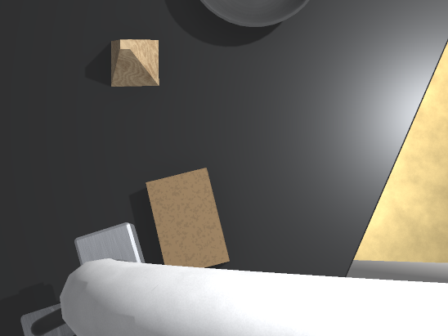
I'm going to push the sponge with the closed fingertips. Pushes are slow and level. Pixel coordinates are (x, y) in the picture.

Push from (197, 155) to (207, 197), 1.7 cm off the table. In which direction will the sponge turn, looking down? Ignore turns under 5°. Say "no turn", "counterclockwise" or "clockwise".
clockwise
